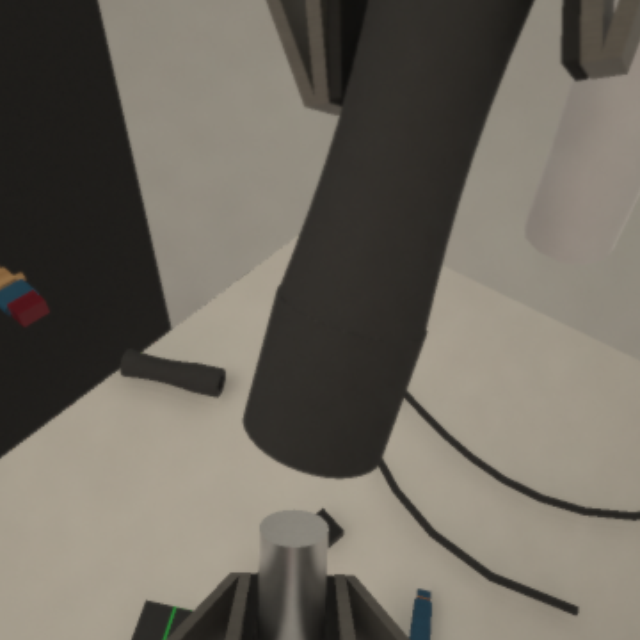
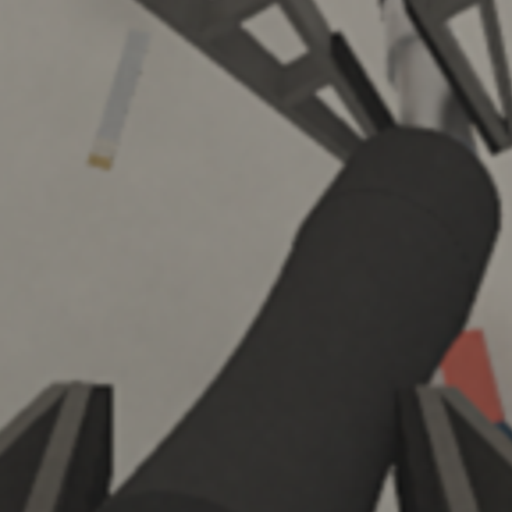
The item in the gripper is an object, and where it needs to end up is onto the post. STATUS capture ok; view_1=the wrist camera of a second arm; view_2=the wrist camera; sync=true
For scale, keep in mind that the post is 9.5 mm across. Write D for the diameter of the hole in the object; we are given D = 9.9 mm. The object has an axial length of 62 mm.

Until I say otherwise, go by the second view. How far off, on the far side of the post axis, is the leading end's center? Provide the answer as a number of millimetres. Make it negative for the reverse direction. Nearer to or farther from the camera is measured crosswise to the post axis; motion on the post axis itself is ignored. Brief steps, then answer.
The second view: leading end at [419, 204], post at [442, 169]
The first view: leading end at [312, 435], post at [294, 527]
Let g be the gap along the axis, d the offset away from the second view's camera, and s the offset to the right in the second view
s ≈ -3.3 mm
In the second view it looks 3.3 mm out along the axis: 0.39 g + 0.92 d + 0.03 s = 3.3
In the first view it looks 11.0 mm out along the axis: 0.86 g + 0.47 d + 0.19 s = 11.0
Solving: g = 15.0 mm, d = -2.7 mm
So: -2.7
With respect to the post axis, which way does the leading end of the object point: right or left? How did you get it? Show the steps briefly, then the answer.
Leading end at [419, 204]
30 mm back along its center line: [342, 347]
If it were straight, that would be at [437, 355]
The difference has a component of 93.0 px left
At about 11.7 px/mm, that's 93.0 / 11.7 = 7.9 mm
Its rear end leans asin(7.9 / 30) = 15° that way, so its leading end points right
So: right
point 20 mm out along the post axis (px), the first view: [298, 388]
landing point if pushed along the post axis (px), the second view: [412, 151]
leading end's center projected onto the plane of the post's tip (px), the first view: [308, 543]
